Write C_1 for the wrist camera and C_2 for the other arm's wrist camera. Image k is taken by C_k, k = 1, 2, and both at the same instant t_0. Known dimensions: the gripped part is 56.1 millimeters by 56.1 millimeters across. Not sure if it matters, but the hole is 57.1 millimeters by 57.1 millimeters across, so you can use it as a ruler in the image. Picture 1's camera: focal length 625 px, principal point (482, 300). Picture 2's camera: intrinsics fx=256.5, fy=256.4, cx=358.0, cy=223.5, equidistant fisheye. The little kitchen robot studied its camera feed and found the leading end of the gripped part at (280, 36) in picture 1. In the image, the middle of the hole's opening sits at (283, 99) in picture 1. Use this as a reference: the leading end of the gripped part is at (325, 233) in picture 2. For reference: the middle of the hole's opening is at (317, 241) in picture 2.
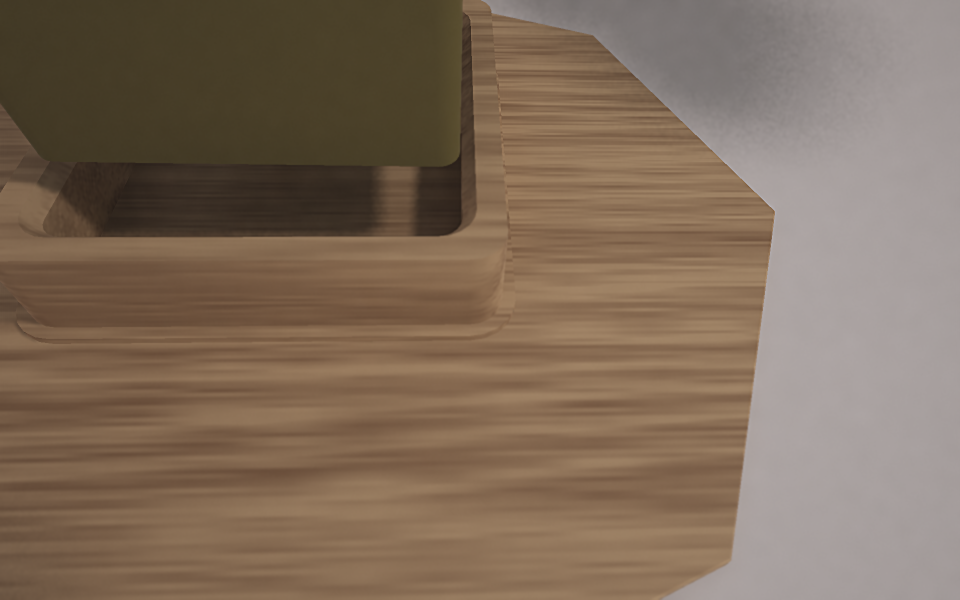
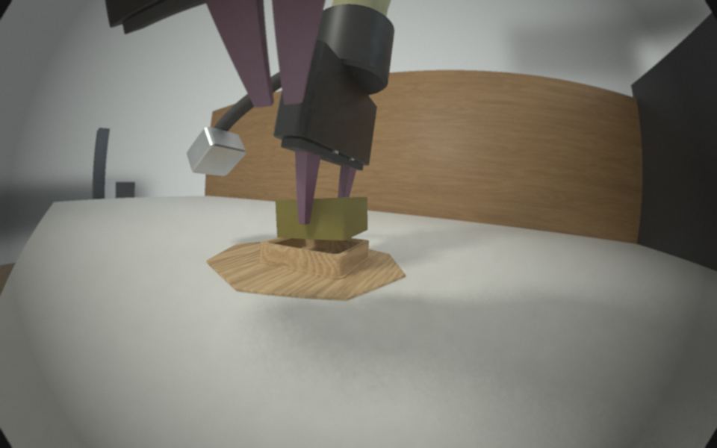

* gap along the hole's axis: 7.3 mm
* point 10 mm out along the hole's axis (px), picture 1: (268, 40)
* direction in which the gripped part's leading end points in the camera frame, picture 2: [0.02, 0.99, 0.11]
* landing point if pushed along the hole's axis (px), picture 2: (324, 242)
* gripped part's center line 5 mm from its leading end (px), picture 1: (273, 6)
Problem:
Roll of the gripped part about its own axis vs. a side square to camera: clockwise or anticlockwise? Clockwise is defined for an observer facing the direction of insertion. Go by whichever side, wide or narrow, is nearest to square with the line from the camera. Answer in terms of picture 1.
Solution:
clockwise
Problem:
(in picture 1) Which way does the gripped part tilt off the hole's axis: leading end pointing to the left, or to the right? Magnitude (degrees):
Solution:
1° right
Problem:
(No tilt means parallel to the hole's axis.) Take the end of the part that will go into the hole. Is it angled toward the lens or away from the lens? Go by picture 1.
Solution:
Away from the lens
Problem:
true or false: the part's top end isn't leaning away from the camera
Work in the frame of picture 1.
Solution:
true
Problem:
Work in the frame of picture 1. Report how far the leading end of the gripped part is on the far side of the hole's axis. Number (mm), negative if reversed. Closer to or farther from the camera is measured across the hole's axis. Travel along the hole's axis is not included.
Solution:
5.8
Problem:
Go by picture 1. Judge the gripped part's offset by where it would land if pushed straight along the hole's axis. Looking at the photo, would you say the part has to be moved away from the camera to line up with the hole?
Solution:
No
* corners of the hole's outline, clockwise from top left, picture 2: (268, 242), (305, 232), (362, 240), (336, 253)
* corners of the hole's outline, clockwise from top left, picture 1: (154, 8), (459, 12), (462, 226), (25, 226)
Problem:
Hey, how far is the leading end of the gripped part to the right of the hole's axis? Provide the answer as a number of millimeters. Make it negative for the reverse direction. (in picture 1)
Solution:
2.0
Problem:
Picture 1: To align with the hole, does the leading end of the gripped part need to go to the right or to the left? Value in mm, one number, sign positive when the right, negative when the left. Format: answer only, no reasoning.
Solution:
-2.0
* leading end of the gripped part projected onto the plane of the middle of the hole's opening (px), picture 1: (290, 77)
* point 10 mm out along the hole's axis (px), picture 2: (318, 229)
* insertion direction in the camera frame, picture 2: [-0.07, 0.99, 0.12]
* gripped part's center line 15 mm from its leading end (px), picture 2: (324, 214)
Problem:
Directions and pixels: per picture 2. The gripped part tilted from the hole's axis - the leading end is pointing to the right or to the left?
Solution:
right
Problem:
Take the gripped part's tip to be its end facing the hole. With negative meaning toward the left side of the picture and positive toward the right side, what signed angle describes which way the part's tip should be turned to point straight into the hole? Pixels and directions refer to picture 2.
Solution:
-5°
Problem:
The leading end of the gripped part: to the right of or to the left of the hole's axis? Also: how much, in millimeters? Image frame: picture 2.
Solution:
5.4 mm right
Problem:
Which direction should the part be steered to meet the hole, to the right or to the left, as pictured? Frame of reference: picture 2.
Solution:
It should be steered to the left.
